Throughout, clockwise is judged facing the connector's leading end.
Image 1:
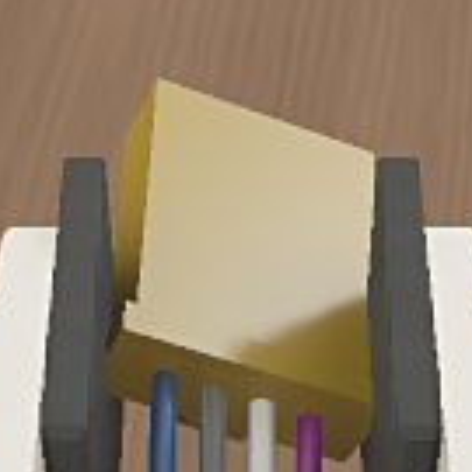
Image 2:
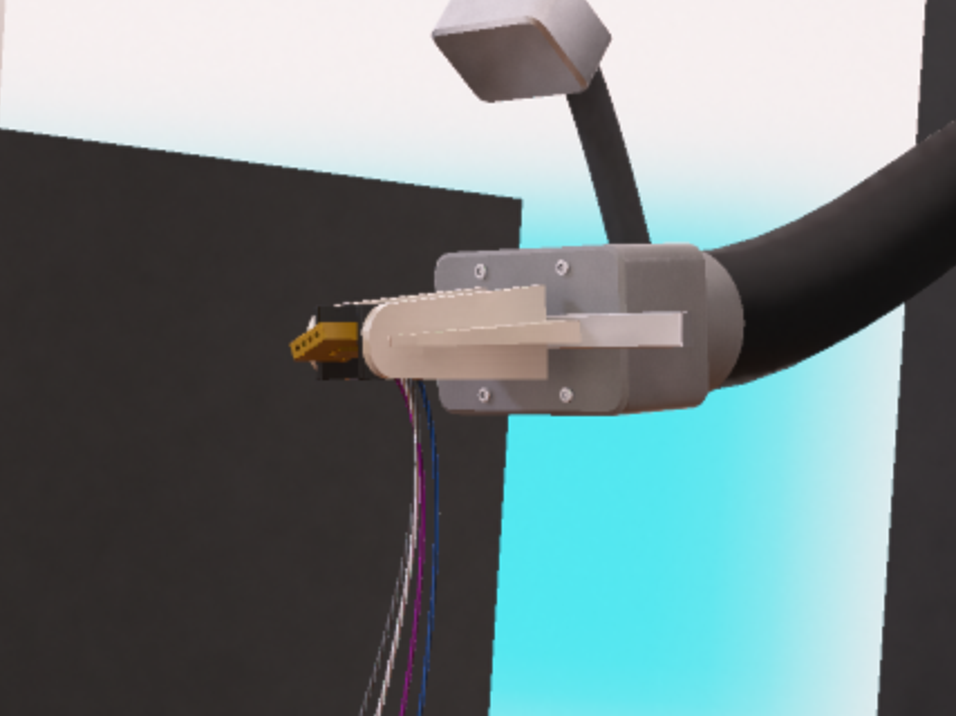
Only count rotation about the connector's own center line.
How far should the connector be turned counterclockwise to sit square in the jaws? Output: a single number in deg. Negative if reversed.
-24
